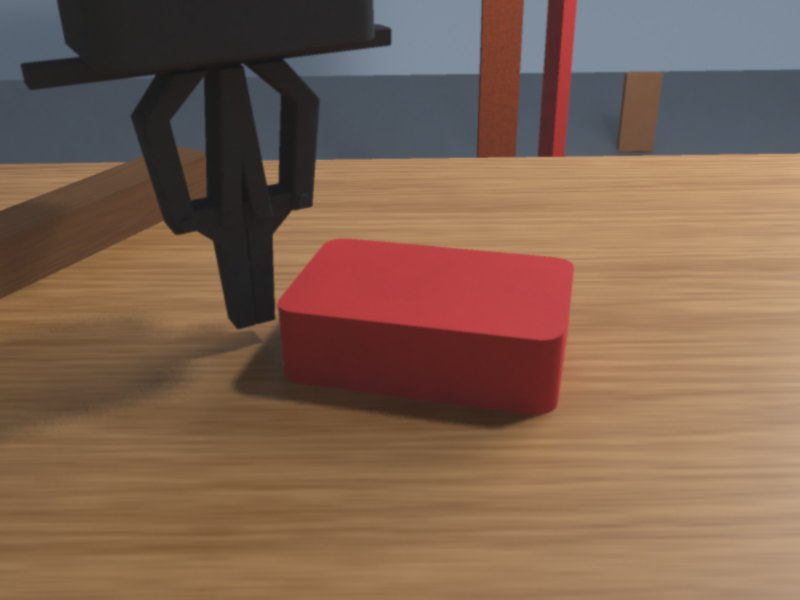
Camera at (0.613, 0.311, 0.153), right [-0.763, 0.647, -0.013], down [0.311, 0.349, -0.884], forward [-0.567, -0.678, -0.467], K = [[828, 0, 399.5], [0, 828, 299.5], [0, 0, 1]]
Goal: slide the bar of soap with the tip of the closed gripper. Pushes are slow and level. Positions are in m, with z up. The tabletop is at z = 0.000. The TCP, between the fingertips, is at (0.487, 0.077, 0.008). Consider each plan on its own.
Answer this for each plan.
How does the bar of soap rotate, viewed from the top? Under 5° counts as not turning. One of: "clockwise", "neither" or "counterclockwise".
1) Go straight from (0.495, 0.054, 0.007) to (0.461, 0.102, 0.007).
neither
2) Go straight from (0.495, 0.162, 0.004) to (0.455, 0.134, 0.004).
neither
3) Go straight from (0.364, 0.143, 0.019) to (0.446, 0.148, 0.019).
clockwise
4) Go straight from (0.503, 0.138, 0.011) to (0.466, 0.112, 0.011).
clockwise
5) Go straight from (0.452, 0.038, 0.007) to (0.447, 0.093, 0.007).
neither
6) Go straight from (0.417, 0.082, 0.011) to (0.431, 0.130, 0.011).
clockwise
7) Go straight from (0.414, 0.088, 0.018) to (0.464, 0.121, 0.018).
counterclockwise
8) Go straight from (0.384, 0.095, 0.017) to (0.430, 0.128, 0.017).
clockwise
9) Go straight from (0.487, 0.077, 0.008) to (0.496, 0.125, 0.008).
counterclockwise
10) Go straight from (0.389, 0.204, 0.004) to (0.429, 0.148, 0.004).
neither
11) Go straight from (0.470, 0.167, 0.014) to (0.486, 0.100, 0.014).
clockwise
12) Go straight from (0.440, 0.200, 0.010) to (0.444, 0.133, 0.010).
neither
